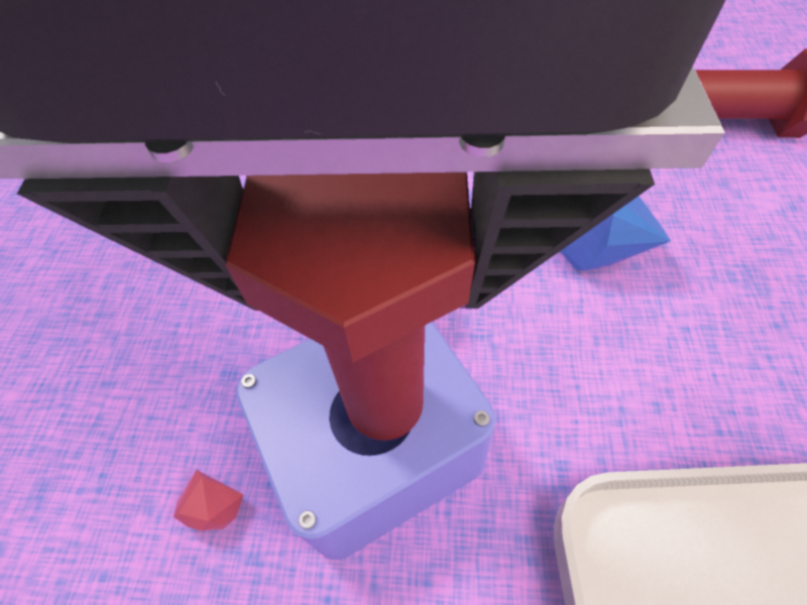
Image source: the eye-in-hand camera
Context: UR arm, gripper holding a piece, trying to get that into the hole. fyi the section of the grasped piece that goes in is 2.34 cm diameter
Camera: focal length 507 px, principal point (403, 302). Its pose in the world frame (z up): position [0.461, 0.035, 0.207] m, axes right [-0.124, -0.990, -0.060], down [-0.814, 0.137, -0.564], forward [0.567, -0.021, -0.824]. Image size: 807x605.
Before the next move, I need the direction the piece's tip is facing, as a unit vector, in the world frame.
[0.06, 0.03, -1.00]
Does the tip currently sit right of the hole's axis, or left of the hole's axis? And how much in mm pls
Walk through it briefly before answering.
Tip at (384, 401), hole at (371, 413)
Gap along the axis ≈ 0.9 mm
Pushed straight in, it lands at (385, 402)
Its miss has a component of 15.4 px right
Scale that way ≈ 3.32 px/mm
Offset = 15.4 / 3.32 = 4.6 mm
=> 4.6 mm right
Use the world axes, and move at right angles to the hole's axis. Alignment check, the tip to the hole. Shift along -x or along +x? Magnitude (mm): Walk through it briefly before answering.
Move right ≈ -4.6 mm, along [0.14, -0.99, 0.00]
Move farther from the camera ≈ -2.0 mm, along [0.99, 0.14, 0.00]
x: -4.6 × 0.14 + -2.0 × 0.99 = -2.6 mm
=> 2.6 mm -x
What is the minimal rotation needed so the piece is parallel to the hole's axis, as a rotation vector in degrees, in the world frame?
[-2, 3, 0]
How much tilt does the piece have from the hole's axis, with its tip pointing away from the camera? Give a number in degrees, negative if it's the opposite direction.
4
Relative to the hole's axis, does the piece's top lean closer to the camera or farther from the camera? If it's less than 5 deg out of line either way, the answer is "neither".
neither
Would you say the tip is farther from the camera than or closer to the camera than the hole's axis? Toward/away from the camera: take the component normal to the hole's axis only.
Farther
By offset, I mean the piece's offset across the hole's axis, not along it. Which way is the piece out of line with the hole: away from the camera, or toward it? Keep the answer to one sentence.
It is out of line away from the camera.
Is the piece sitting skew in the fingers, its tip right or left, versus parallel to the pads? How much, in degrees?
0 deg
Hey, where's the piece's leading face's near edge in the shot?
(394, 438)
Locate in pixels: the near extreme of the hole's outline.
(382, 454)
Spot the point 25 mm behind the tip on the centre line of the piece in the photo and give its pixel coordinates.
(379, 368)
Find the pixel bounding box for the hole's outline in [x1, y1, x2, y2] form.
[329, 374, 414, 455]
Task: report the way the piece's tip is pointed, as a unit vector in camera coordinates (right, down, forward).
[0.03, 0.52, 0.85]
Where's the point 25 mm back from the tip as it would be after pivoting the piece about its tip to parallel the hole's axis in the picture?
(376, 363)
